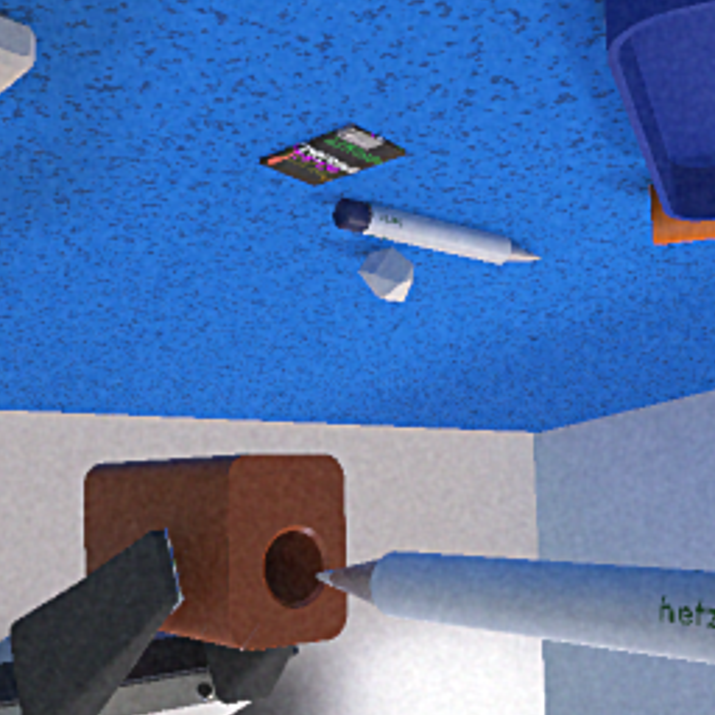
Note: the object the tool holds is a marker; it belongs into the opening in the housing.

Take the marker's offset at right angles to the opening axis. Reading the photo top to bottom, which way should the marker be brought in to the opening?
Toward the top

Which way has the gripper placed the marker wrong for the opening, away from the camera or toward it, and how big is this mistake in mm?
Toward the camera, 1.6 mm.

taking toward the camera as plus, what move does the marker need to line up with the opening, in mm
-1.6 mm
